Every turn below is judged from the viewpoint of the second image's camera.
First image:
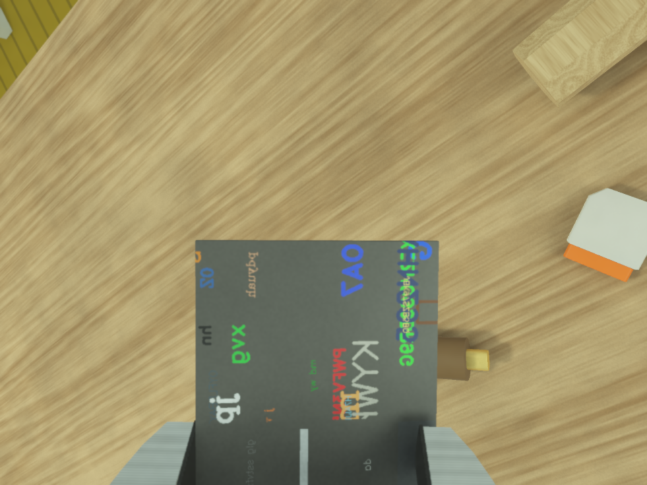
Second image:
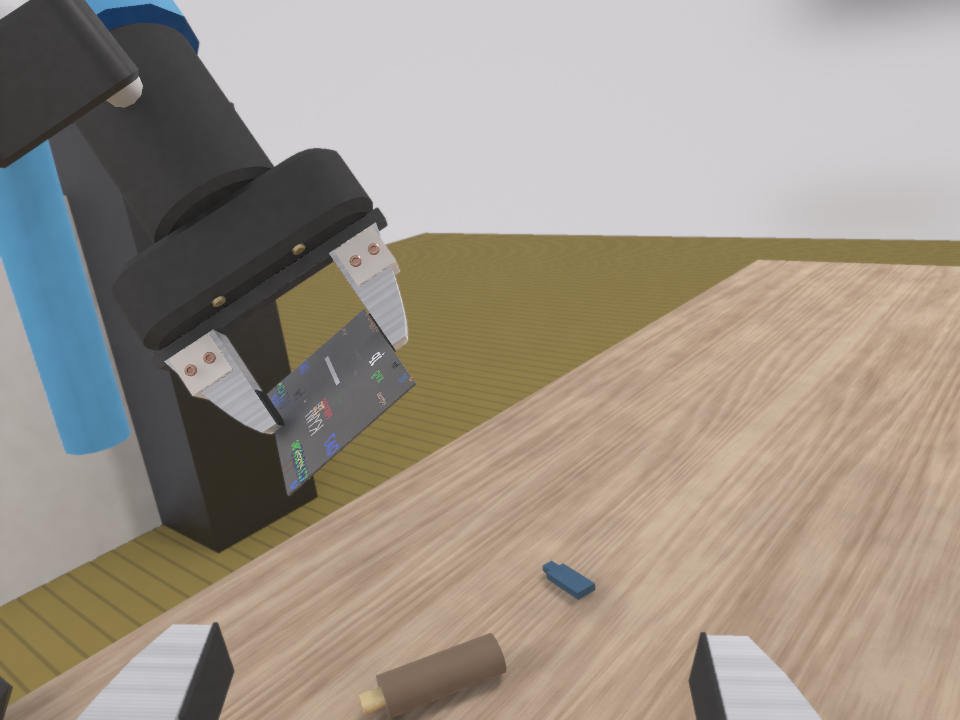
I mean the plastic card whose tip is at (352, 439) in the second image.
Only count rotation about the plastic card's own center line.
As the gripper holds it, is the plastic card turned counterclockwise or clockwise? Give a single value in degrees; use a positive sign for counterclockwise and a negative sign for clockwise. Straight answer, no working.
8

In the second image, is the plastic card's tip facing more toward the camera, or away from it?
toward

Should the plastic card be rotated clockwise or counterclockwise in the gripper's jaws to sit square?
clockwise
